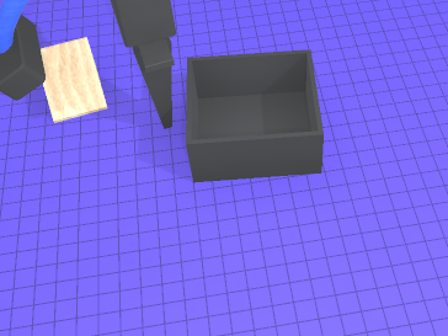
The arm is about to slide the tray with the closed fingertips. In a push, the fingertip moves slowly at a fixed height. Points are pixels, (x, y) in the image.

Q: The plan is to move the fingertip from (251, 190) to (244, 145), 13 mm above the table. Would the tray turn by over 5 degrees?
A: Yes.
